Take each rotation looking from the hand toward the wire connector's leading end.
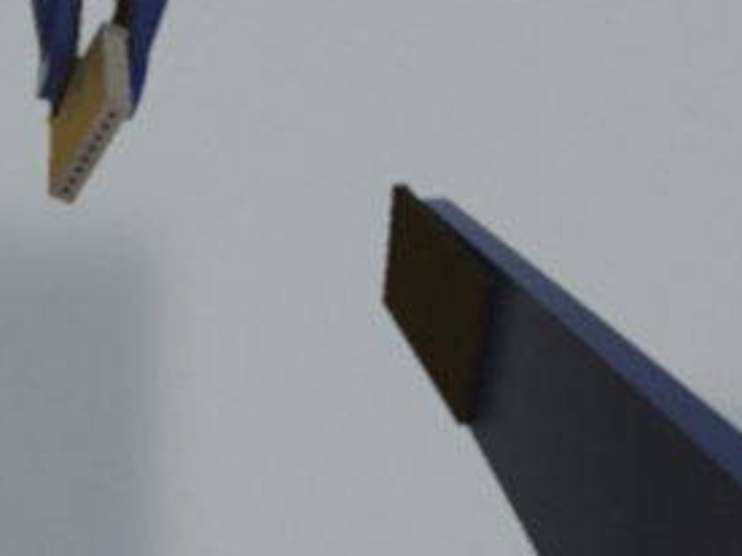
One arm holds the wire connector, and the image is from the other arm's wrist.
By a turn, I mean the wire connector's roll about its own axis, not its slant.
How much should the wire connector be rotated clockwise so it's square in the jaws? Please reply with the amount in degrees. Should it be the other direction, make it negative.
11
